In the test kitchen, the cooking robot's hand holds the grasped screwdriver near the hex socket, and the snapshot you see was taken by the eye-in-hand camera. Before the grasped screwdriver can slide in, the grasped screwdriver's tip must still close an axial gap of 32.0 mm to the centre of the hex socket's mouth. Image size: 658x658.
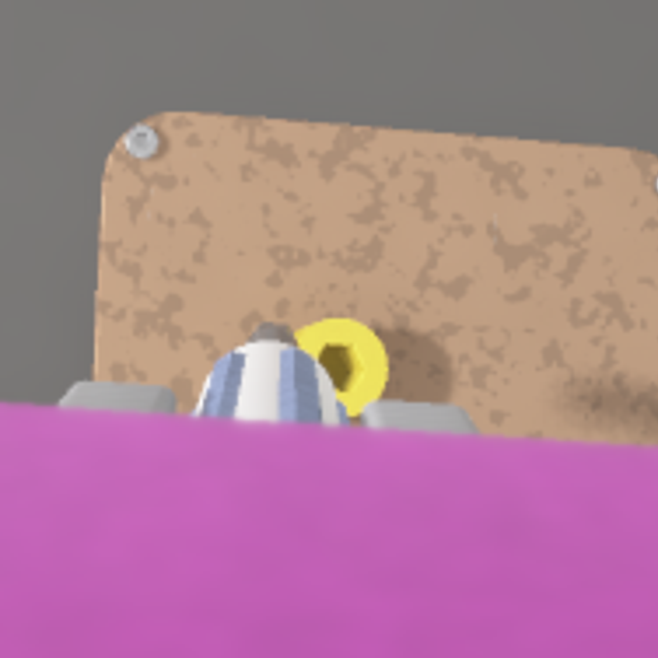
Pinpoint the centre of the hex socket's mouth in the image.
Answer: (339, 368)

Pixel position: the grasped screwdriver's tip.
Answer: (272, 346)

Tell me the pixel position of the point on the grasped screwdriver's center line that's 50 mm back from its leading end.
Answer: (268, 412)

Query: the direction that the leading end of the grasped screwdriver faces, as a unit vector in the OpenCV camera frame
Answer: [0.05, -0.19, 0.98]

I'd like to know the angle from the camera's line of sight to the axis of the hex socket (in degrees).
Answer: 15°

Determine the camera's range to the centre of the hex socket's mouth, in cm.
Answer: 25.0 cm

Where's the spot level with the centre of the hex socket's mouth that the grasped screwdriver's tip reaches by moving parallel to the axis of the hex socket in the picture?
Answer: (227, 360)

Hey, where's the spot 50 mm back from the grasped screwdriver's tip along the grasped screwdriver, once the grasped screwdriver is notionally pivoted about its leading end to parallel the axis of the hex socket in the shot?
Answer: (379, 313)

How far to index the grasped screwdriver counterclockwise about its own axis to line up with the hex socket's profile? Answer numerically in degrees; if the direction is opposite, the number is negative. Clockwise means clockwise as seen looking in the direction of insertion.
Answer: 0

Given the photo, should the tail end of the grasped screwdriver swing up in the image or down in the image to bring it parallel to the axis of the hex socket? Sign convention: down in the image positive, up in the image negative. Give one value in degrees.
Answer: -11

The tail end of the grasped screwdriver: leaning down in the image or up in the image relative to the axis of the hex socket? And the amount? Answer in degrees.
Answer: Down, 11°

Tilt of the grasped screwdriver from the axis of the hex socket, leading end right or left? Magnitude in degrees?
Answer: Right, 13°

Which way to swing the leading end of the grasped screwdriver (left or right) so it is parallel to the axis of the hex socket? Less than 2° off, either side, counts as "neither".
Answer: Left

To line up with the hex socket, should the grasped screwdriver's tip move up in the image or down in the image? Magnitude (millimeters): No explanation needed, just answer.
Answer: Down, 0.9 mm
